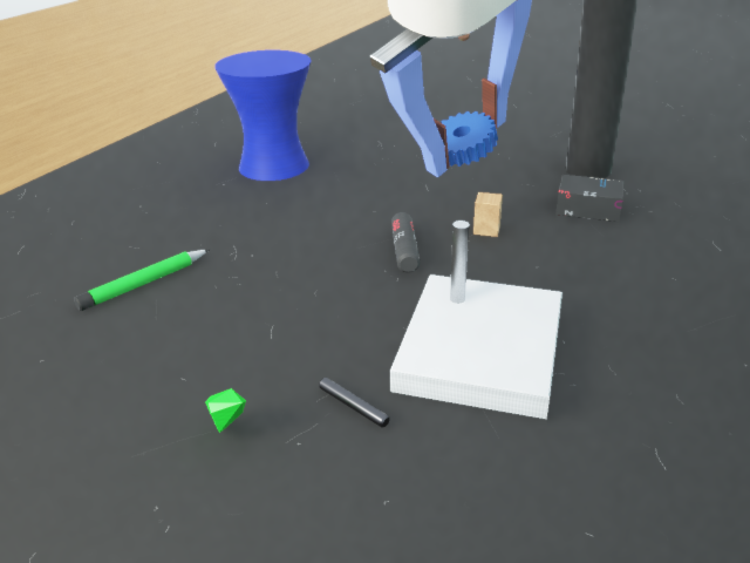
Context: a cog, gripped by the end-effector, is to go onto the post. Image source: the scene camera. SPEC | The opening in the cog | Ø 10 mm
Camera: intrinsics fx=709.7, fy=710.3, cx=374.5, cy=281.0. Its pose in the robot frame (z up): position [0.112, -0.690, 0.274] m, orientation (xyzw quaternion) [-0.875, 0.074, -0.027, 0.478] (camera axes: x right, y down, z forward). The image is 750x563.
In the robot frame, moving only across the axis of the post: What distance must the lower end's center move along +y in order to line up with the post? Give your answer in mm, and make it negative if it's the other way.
-0.9
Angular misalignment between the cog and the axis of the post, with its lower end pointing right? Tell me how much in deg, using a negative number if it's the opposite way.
15
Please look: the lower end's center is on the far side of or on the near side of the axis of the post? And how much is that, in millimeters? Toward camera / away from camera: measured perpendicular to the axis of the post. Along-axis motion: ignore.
far side, 1.1 mm
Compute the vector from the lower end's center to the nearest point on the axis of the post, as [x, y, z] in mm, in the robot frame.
[-0.6, -0.9, 0.0]
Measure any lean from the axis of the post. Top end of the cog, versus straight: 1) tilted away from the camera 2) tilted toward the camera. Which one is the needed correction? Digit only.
1
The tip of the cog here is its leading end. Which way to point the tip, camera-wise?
Toward the camera.
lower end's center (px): (465, 145)
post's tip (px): (461, 224)
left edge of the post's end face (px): (452, 224)
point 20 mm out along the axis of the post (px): (462, 194)
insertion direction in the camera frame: [0.02, 0.84, 0.54]
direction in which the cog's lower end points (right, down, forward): [0.31, 0.67, 0.68]
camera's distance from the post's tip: 43.0 cm
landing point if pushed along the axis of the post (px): (461, 223)
